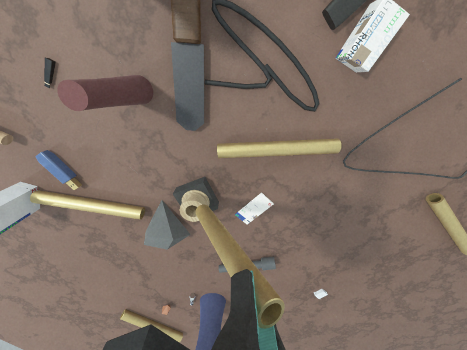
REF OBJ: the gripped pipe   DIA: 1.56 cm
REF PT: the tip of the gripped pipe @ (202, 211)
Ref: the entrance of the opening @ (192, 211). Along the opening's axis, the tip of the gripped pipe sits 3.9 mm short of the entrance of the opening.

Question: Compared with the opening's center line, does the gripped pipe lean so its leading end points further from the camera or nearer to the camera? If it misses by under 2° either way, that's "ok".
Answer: further
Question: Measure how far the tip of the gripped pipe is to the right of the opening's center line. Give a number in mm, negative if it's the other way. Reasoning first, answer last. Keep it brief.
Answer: Leading end at (202, 211), opening at (192, 211)
Gap along the axis ≈ 3.9 mm
Pushed straight in, it lands at (203, 209)
Its miss has a component of 9.7 px to the right
Scale that way ≈ 0.93 px/mm
Offset = 9.7 / 0.93 = 10.4 mm
Answer: 10.4
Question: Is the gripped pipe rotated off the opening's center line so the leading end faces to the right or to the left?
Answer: left
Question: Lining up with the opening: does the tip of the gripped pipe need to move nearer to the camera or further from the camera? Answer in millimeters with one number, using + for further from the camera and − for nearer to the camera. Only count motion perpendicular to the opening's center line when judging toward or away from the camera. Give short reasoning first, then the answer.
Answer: Leading end at (202, 211), opening at (192, 211)
Gap along the axis ≈ 3.9 mm
Pushed straight in, it lands at (203, 209)
Its miss has a component of 4.8 px nearer to the camera
Scale that way ≈ 0.74 px/mm
Offset = 4.8 / 0.74 = 6.5 mm
Answer: 6.5
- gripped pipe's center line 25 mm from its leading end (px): (209, 221)
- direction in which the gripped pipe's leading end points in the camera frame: [-0.39, -0.20, 0.90]
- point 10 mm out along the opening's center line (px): (190, 217)
